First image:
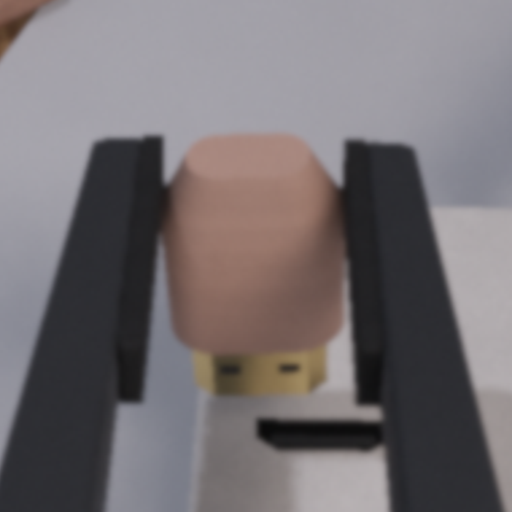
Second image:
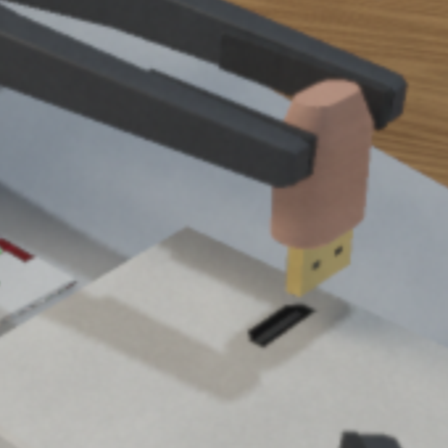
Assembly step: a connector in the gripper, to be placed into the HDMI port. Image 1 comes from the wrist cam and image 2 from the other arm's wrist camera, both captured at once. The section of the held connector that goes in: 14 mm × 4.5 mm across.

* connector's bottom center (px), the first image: (261, 381)
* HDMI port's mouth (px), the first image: (323, 435)
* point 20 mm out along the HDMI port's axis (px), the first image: (328, 288)
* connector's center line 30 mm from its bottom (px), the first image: (248, 161)
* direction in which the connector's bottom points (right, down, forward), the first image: [0.03, 0.77, 0.63]
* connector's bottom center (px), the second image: (314, 277)
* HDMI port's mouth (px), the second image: (278, 323)
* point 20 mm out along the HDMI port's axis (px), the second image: (290, 217)
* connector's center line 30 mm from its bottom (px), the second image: (326, 98)
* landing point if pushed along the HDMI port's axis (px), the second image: (309, 309)
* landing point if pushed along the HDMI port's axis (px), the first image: (261, 425)
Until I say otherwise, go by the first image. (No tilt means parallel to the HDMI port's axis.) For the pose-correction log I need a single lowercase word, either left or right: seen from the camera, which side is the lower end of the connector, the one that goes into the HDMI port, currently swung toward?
right
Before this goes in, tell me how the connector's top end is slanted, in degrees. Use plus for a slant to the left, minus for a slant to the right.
+2°
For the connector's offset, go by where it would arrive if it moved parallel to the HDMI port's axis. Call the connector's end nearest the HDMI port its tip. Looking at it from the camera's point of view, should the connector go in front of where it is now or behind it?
front
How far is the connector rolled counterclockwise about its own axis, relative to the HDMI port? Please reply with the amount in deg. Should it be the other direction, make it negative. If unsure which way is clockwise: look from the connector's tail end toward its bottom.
1
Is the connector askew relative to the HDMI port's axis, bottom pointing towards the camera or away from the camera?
away
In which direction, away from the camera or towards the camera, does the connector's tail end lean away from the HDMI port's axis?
towards
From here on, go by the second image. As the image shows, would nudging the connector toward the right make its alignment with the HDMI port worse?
Yes
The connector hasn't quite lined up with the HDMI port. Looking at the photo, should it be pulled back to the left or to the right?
It should be pulled back to the left.
